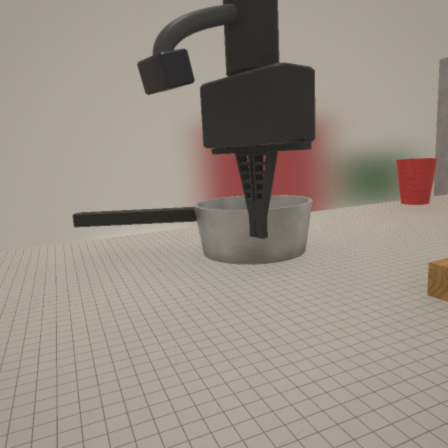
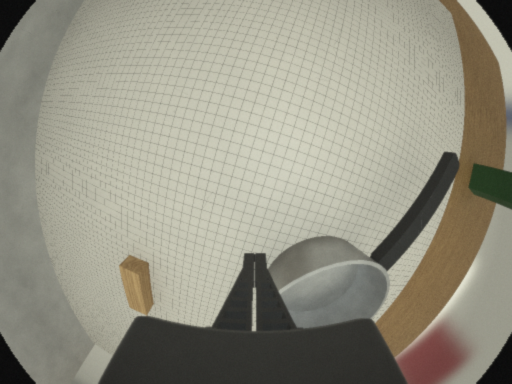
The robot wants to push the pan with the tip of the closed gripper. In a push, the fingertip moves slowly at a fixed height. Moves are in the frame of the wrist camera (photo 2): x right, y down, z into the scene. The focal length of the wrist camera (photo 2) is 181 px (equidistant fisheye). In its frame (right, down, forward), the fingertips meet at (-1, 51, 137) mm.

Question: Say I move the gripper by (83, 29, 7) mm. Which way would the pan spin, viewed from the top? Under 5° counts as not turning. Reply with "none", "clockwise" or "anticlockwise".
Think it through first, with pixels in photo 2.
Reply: The push goes from (254, 256) to (343, 276).
In photo 2, it goes mostly right.
The center of mass is at (326, 286). Projected to the push's height, it's at (330, 295).
The push's line passes above the center of mass.
Pushing right, above the center of mass, turns it clockwise.
Answer: clockwise

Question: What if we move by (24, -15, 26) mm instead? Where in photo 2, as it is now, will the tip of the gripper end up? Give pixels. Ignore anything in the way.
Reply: (280, 230)

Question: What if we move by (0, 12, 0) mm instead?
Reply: (254, 270)
